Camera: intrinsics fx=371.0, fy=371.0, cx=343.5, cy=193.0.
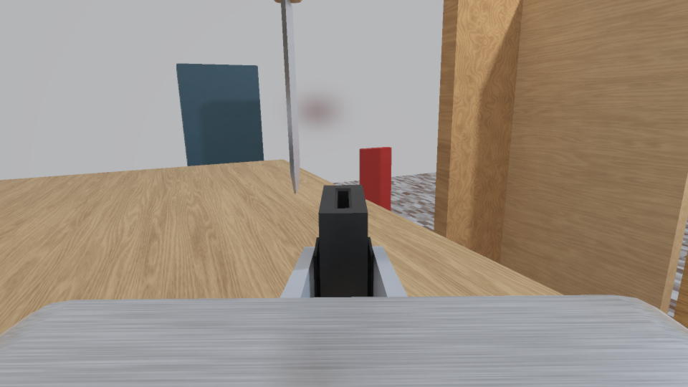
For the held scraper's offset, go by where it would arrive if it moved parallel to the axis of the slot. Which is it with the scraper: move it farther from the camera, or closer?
Move it closer to the camera, 9 mm.

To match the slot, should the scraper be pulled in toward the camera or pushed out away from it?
Pulled in

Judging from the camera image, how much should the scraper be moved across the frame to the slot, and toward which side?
15 mm toward the right

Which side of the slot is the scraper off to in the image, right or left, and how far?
Left, 15 mm
